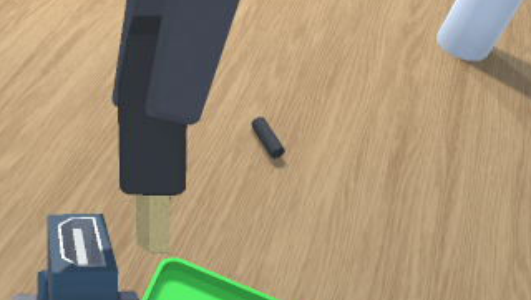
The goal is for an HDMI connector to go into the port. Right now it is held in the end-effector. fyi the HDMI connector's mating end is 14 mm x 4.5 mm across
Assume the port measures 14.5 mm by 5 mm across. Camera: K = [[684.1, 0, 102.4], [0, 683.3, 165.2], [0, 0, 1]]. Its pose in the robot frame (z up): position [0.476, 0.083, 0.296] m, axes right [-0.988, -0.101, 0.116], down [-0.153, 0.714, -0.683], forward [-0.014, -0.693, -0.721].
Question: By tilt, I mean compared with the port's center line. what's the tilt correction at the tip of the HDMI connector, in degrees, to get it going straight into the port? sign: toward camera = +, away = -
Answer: +2.7°
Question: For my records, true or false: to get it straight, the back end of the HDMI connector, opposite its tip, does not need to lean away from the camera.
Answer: False
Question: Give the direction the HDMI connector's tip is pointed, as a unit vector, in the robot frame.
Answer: [-0.18, 0.38, -0.91]
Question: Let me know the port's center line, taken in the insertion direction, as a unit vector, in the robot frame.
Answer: [-0.12, 0.43, -0.90]
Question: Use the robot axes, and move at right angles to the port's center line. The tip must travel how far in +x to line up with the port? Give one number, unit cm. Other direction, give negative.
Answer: 1.05
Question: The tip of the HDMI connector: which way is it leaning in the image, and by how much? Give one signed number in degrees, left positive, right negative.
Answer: -3.5°
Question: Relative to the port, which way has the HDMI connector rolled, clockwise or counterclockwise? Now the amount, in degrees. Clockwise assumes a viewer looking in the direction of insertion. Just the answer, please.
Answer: clockwise, 12.0 deg
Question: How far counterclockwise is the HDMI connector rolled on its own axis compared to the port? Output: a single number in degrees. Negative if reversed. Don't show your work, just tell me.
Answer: -12.0
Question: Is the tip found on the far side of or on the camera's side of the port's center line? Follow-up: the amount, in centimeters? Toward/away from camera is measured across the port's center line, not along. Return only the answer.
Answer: camera's side, 0.01 cm
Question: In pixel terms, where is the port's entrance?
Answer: (79, 240)
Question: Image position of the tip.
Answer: (154, 229)
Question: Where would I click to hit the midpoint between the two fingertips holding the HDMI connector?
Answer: (148, 114)
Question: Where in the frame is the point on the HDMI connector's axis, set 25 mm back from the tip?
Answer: (153, 56)
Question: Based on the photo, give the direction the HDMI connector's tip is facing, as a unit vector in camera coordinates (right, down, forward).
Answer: [0.03, 0.92, 0.39]
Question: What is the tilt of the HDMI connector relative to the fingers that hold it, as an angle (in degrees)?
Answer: 22.3 deg
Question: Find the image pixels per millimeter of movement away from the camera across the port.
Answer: 3.2
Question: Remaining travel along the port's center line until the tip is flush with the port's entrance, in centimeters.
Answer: 0.24 cm
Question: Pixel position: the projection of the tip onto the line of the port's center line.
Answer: (80, 225)
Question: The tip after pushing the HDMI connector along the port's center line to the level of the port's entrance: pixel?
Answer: (153, 244)
